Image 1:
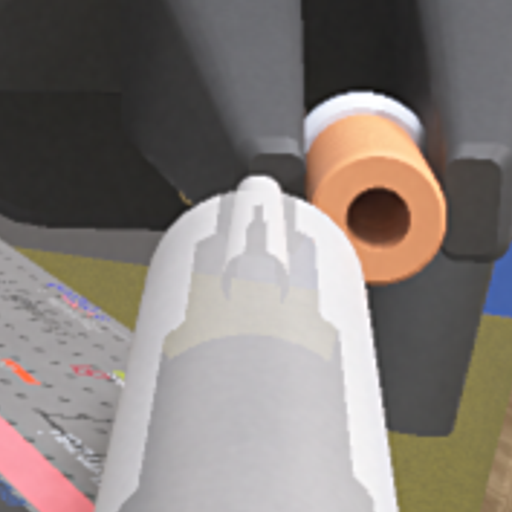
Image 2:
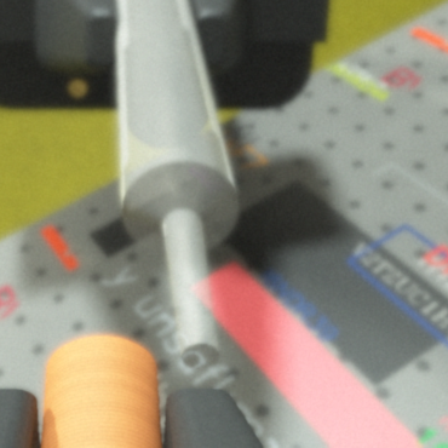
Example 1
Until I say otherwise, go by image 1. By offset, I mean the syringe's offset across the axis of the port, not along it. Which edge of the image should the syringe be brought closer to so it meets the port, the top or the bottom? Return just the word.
bottom

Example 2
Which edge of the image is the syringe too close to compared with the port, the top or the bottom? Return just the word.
top

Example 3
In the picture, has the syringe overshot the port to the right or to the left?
It has overshot to the left.

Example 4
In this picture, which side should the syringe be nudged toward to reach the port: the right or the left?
It should be nudged toward the right.

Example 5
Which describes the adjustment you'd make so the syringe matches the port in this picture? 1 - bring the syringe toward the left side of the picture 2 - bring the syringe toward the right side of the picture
2

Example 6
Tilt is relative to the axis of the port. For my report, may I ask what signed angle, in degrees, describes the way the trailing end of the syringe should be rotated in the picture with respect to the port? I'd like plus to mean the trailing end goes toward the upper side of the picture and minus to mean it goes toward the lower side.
+5°

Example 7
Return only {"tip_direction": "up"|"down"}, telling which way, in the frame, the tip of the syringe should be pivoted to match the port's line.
{"tip_direction": "down"}

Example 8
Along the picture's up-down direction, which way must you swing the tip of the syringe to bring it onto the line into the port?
Downward
